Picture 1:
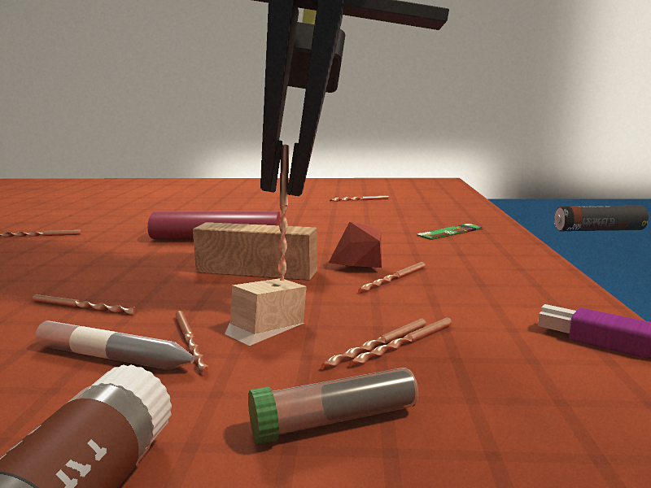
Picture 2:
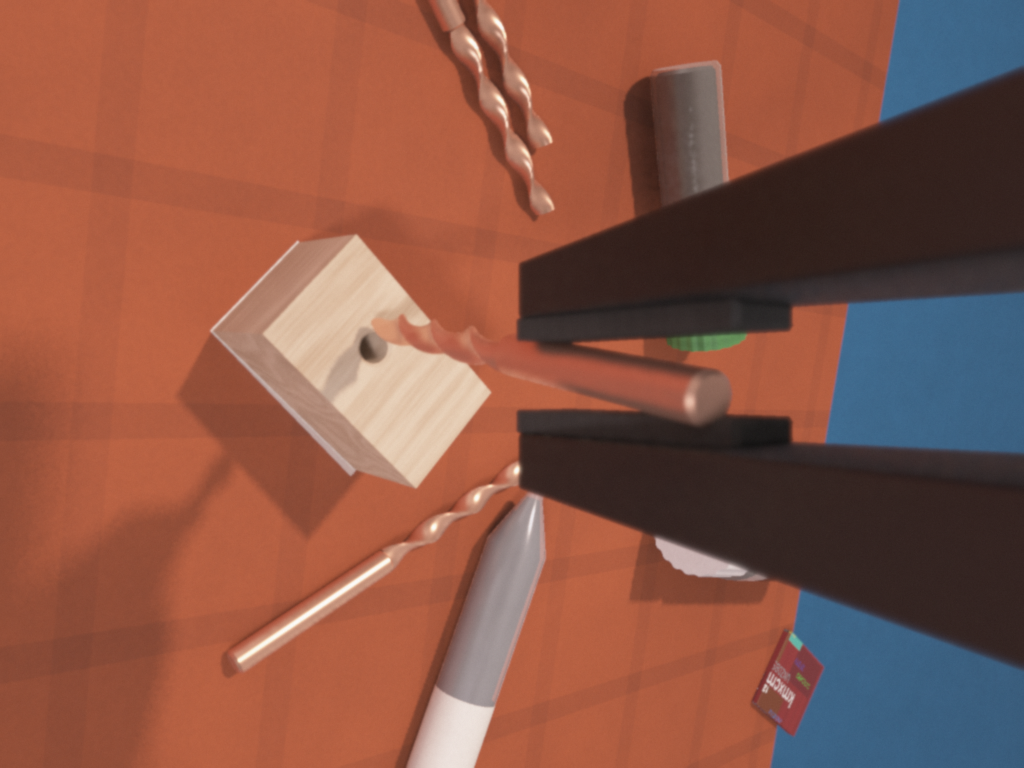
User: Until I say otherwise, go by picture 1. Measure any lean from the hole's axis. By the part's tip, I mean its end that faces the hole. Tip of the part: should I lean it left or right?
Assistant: Left.
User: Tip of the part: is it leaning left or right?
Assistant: Right.
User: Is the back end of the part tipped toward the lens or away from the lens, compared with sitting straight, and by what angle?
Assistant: Away from the lens, 9°
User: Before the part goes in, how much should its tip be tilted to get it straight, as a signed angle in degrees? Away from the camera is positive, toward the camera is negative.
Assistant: +9°
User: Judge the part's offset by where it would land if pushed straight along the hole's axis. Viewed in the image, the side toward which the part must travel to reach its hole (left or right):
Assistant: Left
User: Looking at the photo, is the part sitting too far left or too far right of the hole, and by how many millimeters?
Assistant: Too far right, 3 mm
